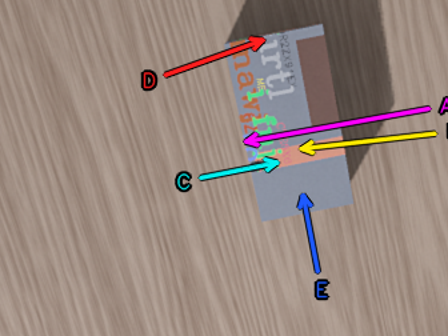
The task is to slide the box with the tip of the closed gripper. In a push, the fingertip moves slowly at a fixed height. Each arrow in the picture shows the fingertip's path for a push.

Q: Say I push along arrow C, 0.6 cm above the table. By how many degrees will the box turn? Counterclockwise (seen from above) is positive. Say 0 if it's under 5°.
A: 24
